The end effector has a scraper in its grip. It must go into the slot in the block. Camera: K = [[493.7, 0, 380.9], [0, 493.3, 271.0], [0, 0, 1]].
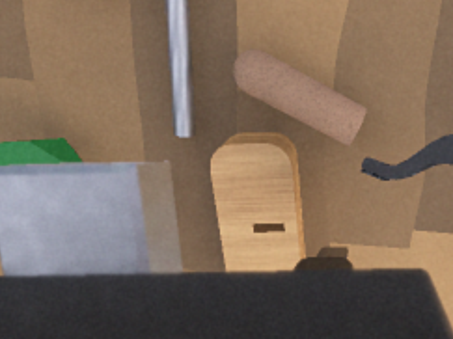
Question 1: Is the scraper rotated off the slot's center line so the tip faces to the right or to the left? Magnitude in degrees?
6° right
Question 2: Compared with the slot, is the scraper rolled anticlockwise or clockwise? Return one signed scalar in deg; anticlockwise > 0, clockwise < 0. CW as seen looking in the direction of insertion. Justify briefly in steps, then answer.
Across its tip, its midline runs from [323, 247] to [347, 247]
Matched to the slot, that would run from [323, 247] to [347, 247]
So it's rolled about 0°
=> 0
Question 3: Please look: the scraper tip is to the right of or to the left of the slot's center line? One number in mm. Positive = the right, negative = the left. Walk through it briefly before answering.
Tip at [335, 247], slot at [268, 227]
Gap along the axis ≈ 24.5 mm
Pushed straight in, it lands at [335, 228]
Its miss has a component of 65.9 px to the right
Scale that way ≈ 2.07 px/mm
Offset = 65.9 / 2.07 = 31.8 mm
=> 31.8
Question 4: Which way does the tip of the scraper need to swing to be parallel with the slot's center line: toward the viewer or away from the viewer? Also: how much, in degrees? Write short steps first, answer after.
If it were straight, the scraper would be seen about 23° from end-on
It's seen about 12° from end-on
Its back end leans 23 - 12 = 11° toward the viewer, so its tip points away from the viewer
=> 11° toward
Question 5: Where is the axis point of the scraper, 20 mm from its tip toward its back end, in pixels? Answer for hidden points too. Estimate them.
[331, 257]
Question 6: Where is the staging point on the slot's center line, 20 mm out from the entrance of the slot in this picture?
[263, 243]
